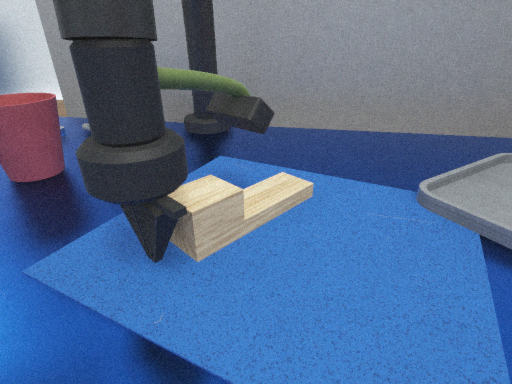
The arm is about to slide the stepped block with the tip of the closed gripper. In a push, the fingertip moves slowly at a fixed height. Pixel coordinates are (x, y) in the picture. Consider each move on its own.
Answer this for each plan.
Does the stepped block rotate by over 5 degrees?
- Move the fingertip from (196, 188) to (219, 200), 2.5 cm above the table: Yes
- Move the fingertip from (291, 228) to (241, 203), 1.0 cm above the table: Yes
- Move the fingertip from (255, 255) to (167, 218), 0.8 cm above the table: Yes
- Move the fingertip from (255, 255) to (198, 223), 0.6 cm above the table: Yes
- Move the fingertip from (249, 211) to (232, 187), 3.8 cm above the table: No
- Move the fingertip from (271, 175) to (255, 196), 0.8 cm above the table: Yes
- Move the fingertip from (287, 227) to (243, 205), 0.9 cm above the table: Yes
